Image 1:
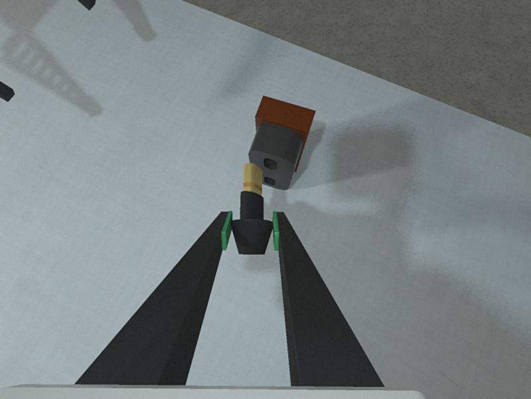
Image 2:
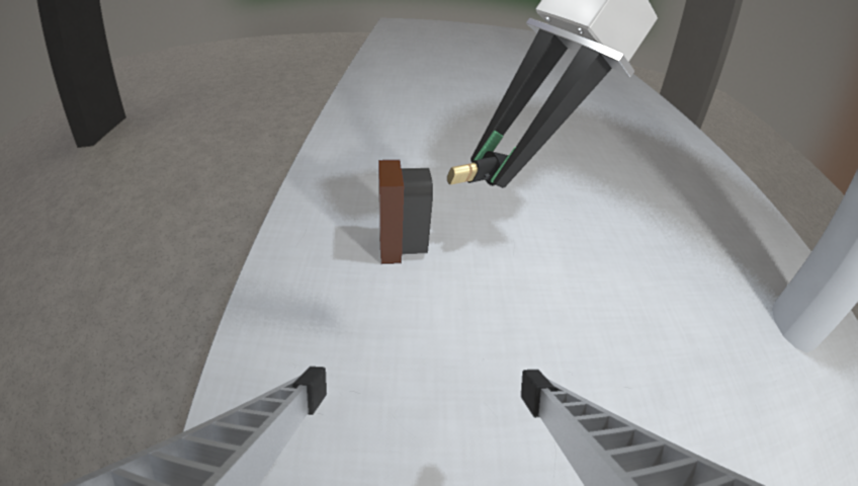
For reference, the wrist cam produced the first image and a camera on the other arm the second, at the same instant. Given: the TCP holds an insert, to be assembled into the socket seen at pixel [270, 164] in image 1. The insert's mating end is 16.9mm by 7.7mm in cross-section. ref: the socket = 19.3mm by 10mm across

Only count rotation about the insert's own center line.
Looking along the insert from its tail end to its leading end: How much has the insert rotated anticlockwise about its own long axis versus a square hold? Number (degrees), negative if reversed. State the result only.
22.2

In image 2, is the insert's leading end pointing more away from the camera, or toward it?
toward

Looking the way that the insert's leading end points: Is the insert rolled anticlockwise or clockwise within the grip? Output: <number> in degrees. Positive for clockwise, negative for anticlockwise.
-22.2

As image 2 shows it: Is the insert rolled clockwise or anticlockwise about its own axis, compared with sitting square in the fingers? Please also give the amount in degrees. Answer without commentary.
clockwise, 22.2°

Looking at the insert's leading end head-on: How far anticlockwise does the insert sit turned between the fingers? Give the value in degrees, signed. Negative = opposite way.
-22.2
